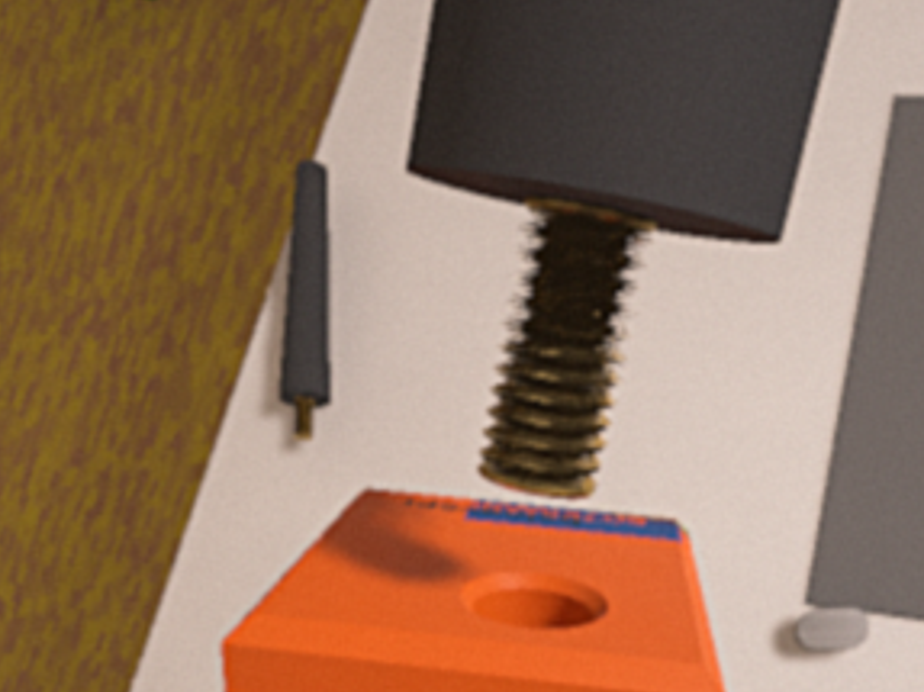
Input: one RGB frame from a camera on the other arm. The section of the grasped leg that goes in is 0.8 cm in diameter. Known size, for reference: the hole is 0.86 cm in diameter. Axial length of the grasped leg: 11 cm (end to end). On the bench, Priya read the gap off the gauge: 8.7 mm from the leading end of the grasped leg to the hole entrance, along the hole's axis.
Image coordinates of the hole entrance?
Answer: [534, 598]
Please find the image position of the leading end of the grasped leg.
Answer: [535, 483]
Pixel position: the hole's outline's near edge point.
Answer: [532, 623]
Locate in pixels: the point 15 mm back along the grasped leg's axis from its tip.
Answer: [588, 223]
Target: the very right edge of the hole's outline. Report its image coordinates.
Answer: [595, 604]
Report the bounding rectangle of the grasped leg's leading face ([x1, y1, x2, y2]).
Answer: [476, 467, 593, 500]
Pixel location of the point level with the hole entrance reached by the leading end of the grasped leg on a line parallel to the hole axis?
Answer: [523, 609]
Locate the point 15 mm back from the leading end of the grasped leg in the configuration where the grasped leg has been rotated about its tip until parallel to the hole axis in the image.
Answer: [560, 218]
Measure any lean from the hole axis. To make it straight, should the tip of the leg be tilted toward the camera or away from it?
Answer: The tip should be tilted 3° away from the camera.
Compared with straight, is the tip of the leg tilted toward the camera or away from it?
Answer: The tip is tilted 3° toward the camera.
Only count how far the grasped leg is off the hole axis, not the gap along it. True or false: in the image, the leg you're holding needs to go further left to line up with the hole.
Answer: False
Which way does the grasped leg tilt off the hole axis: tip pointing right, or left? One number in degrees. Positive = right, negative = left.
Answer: -6
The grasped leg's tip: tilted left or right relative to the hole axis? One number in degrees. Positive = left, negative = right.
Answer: 6
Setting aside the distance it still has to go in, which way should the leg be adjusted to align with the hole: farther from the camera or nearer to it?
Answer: Farther
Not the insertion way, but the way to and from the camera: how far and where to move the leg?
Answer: 2.1 mm farther from the camera
